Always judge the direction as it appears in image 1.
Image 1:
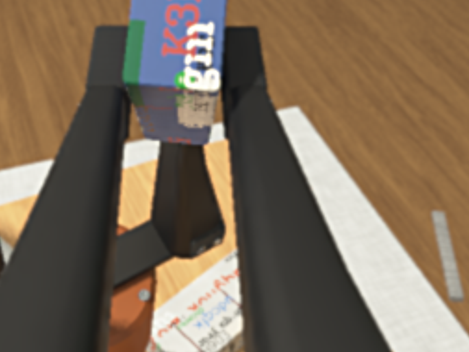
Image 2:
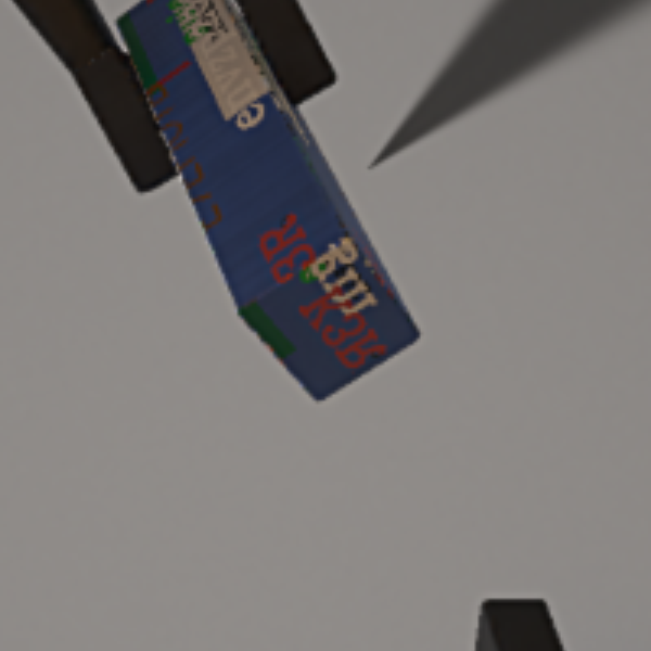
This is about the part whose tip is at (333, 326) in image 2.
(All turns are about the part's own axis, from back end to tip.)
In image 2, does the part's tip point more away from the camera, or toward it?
toward
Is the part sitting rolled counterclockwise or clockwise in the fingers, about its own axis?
clockwise
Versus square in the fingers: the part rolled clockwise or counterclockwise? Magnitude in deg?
5 degrees clockwise
